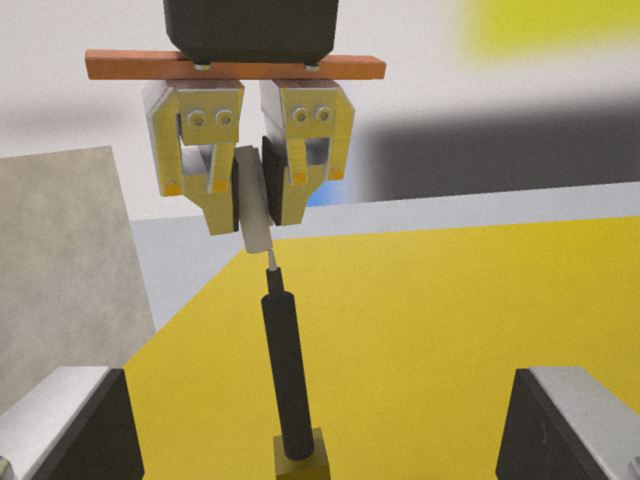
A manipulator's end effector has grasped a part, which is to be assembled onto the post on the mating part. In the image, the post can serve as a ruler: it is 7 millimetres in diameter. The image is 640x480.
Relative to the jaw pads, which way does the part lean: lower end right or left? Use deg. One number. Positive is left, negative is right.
-6

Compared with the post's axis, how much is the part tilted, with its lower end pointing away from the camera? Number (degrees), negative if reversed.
-3

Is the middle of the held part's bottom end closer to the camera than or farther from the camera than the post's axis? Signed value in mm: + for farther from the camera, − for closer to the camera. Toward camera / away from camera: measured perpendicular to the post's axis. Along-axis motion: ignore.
1

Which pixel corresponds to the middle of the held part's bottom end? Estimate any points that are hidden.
(259, 249)

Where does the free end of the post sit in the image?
(270, 250)

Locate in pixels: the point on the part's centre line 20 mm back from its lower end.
(249, 201)

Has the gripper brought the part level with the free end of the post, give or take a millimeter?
Yes

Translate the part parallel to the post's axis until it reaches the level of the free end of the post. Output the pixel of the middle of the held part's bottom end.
(260, 251)

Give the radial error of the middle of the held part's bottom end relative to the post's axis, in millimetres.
4

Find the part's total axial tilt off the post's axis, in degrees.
4
